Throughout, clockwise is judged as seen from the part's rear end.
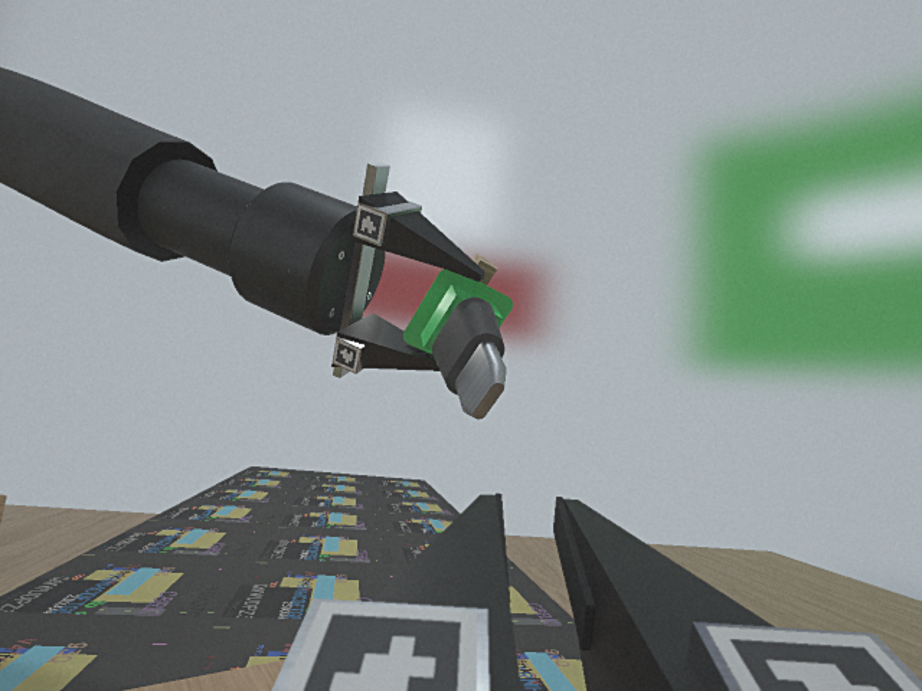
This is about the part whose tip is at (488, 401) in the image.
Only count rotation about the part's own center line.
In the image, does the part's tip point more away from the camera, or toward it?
toward
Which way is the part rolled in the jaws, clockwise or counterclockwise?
counterclockwise
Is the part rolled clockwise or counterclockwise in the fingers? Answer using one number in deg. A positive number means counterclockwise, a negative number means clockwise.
17
